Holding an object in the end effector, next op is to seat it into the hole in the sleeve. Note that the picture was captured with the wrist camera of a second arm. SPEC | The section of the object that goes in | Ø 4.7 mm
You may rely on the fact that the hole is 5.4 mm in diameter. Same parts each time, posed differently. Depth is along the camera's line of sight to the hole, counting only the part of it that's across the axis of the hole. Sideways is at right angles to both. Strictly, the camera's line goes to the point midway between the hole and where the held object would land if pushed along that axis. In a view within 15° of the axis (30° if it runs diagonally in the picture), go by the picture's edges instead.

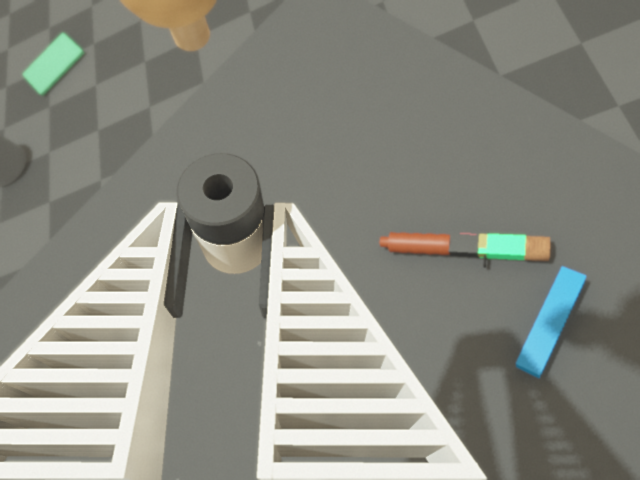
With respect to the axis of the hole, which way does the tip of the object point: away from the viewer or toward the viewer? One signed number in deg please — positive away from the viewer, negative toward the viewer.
4

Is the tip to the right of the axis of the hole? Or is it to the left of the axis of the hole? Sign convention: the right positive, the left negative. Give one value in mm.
3

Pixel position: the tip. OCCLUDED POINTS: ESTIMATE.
(192, 36)

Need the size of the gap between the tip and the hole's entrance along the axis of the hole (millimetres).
30 mm

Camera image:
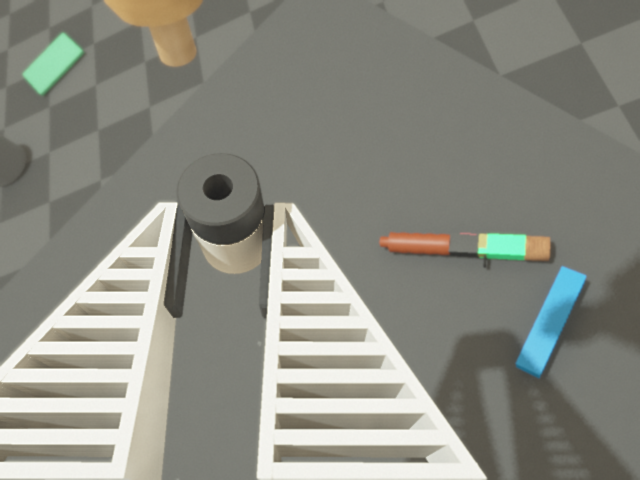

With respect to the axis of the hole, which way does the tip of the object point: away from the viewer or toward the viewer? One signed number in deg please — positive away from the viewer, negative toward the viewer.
-11

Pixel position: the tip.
(178, 55)

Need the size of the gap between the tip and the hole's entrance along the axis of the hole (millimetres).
29 mm
